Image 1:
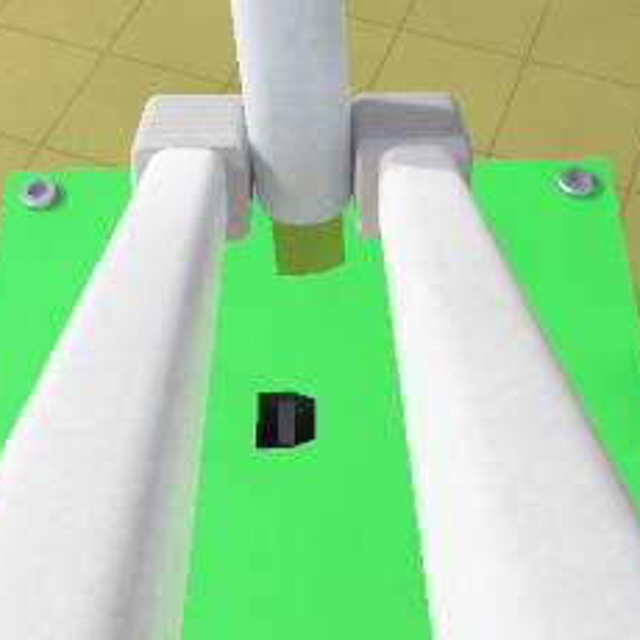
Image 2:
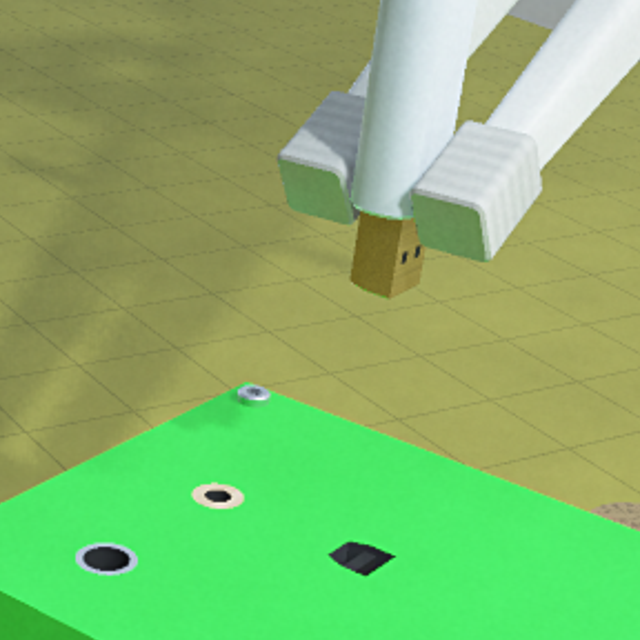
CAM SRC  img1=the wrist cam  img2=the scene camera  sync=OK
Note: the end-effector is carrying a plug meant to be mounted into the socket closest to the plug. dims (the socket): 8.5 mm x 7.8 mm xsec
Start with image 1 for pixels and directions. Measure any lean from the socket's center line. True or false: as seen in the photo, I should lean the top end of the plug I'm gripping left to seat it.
False
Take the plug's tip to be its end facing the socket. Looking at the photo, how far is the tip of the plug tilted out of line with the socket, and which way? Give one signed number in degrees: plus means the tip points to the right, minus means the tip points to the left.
2°
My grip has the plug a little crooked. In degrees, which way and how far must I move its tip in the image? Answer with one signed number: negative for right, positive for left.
2°
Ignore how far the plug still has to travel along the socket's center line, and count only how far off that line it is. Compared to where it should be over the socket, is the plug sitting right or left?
right
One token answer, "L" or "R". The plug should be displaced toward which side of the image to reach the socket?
L
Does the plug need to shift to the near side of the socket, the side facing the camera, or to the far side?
far
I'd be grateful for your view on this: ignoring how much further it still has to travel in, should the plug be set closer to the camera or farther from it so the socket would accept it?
farther
